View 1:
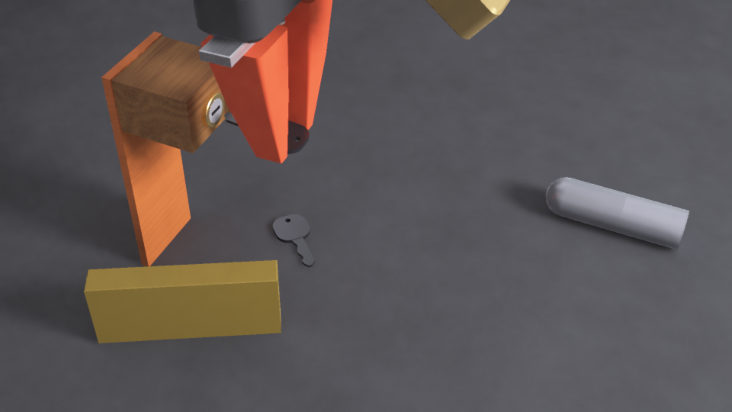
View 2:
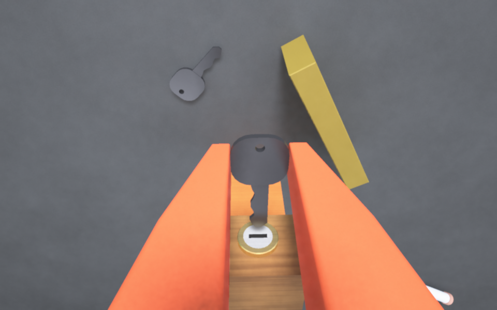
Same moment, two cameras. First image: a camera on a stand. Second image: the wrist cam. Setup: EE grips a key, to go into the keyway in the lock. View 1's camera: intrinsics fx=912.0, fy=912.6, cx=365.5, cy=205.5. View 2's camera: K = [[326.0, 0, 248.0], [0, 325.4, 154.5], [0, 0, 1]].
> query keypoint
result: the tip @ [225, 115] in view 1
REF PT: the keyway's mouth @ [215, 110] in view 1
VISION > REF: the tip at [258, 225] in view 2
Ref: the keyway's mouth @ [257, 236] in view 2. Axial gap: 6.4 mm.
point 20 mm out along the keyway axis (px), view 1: [246, 119]
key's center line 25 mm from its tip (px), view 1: [263, 128]
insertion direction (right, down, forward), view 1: [-0.92, -0.29, 0.28]
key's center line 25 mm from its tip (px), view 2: [259, 186]
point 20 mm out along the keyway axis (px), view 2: [258, 208]
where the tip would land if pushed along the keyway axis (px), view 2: [257, 234]
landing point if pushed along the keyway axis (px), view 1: [215, 112]
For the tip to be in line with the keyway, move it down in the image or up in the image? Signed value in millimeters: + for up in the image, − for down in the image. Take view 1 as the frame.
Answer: 0.9
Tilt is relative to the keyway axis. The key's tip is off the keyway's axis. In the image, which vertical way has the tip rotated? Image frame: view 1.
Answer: Up
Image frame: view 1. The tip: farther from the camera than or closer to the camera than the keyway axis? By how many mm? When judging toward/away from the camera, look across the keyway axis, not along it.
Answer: 0.7 mm farther
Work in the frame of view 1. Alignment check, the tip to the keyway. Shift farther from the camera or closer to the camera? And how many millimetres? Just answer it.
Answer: 0.7 mm closer
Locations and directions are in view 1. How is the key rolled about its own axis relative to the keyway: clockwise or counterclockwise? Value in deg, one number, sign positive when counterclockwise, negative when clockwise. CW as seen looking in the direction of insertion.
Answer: 0
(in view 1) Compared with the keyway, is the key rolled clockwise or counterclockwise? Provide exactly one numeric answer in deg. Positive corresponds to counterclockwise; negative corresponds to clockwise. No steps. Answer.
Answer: 0
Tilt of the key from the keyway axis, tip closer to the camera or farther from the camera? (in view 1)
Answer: closer
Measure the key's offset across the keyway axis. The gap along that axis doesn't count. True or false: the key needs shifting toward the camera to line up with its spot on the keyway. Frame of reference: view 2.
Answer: True
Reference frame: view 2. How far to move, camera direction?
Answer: 1.2 mm toward the camera.
